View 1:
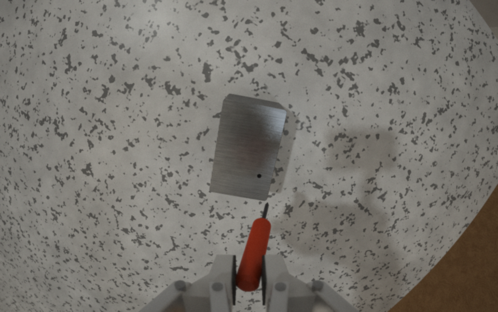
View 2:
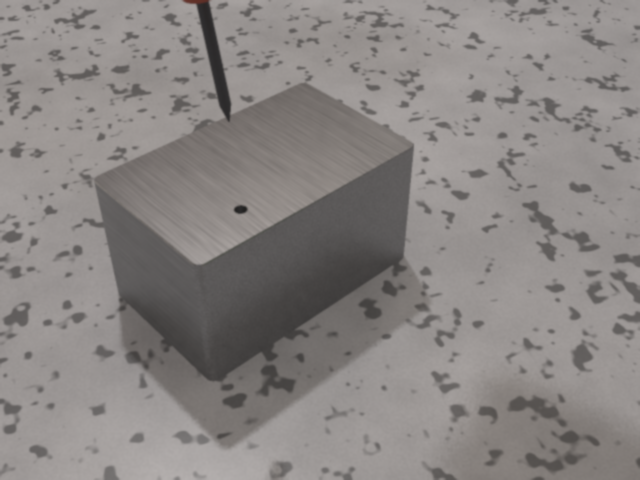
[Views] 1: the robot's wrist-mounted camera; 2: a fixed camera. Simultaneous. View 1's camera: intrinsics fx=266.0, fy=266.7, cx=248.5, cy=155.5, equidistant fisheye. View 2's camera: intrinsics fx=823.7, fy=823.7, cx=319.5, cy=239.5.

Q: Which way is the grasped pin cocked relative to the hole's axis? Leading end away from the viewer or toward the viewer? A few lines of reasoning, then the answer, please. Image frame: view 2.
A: If it were straight, the grasped pin would be seen about 58° from end-on
It's seen about 65° from end-on
Its rear end leans 65 - 58 = 7° away from the viewer, so its leading end points toward the viewer
Final answer: toward

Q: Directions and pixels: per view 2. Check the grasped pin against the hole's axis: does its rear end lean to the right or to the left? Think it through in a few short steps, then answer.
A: Leading end at (229, 121)
20 mm back along its center line: (210, 37)
If it were straight, that would be at (222, 41)
The difference has a component of 12.0 px to the left
At about 4.72 px/mm, that's 12.0 / 4.72 = 2.5 mm
Its rear end leans asin(2.5 / 20) = 7° that way, so its leading end points to the right
Final answer: left

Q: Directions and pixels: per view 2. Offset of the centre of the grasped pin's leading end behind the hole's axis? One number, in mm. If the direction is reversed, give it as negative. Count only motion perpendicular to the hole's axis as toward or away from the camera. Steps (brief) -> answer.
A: View 2: leading end at (229, 121), hole at (240, 209)
View 1: leading end at (267, 202), hole at (259, 176)
Let g be the gap along the axis, d the offset away from view 2's camera, and s the offset to the right in view 2
s ≈ -1.2 mm
In view 2 it looks 20.2 mm out along the axis: 0.78 g + 0.62 d = 20.2
In view 1 it looks 19.3 mm out along the axis: 0.39 g - 0.73 d - 0.57 s = 19.3
Solving: g = 32.4 mm, d = -8.2 mm
Final answer: -8.2
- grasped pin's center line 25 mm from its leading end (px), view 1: (263, 220)
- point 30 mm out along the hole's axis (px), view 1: (260, 192)
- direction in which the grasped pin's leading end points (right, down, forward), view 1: [0.18, -0.31, 0.93]
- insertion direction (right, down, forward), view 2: [0.00, 0.76, 0.65]
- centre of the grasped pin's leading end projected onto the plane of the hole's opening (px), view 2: (237, 230)
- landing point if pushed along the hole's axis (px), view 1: (265, 183)

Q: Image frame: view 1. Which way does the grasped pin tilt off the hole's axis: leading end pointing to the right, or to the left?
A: right

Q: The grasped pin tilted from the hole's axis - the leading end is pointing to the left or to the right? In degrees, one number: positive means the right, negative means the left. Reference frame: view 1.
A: +10
